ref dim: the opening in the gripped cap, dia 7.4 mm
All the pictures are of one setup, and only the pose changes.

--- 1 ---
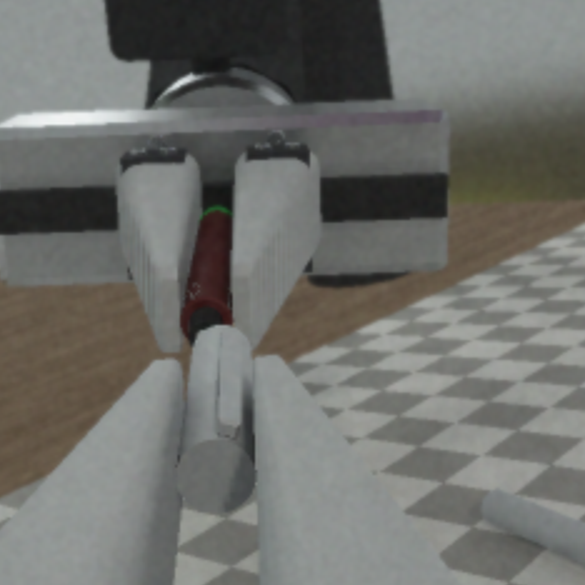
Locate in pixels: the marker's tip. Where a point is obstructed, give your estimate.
[203, 349]

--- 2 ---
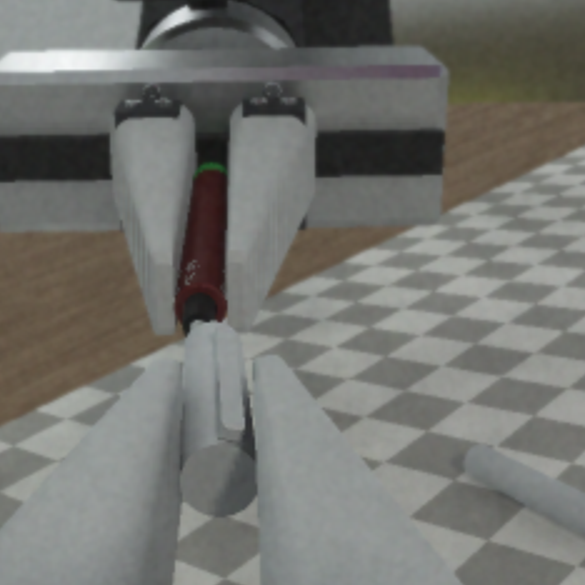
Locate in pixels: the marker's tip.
[197, 342]

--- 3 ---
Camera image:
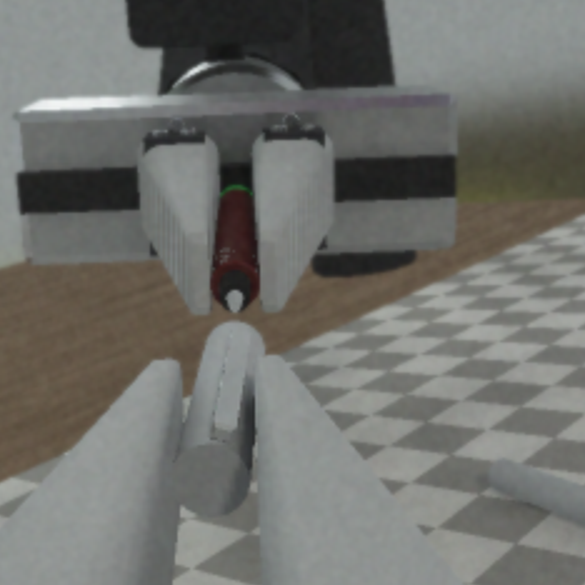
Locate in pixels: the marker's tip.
[234, 307]

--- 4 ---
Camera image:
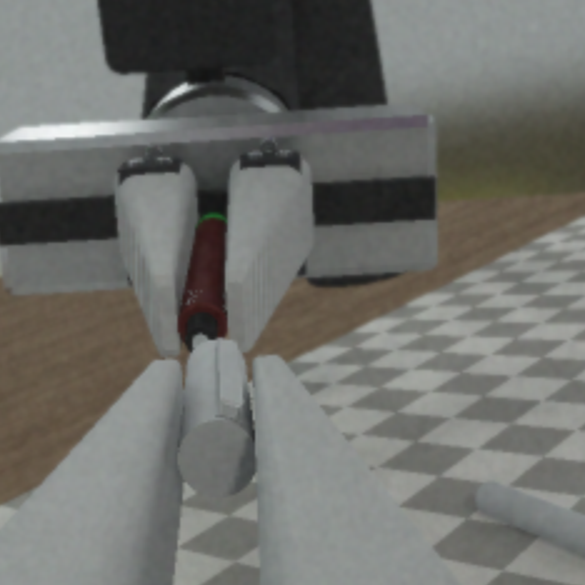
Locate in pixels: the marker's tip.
[199, 352]

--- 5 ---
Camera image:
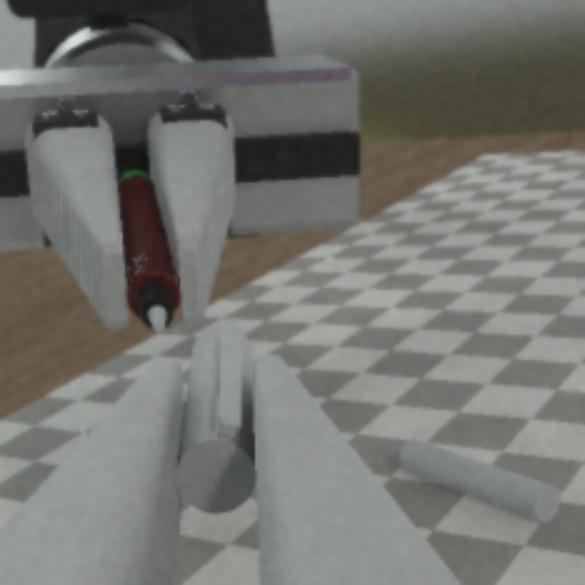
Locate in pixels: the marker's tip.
[159, 326]

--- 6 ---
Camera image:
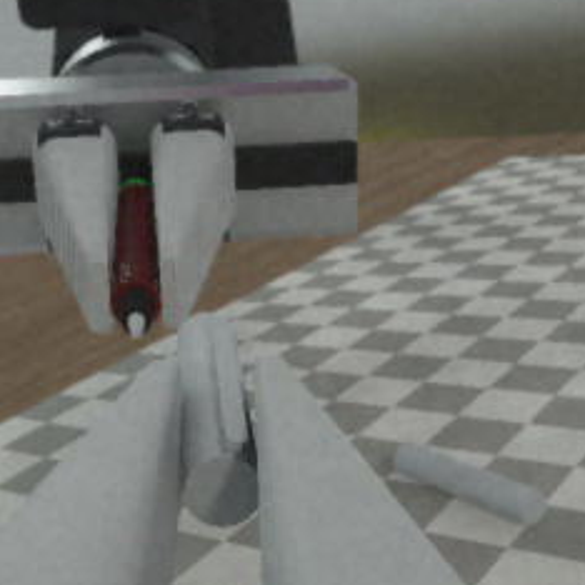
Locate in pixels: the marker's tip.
[136, 333]

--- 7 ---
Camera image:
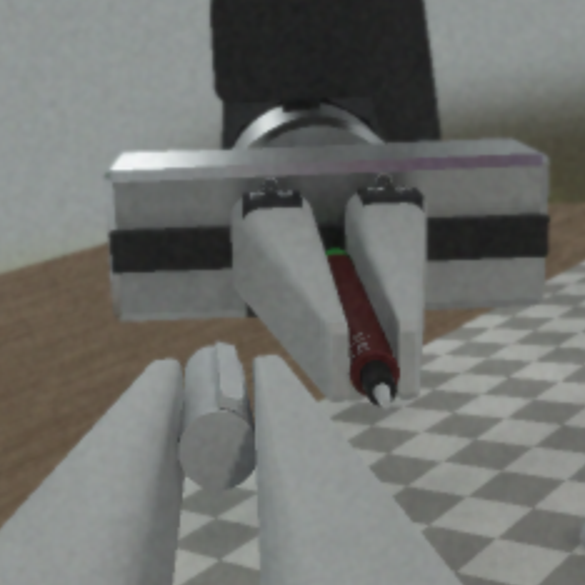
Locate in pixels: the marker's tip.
[386, 404]
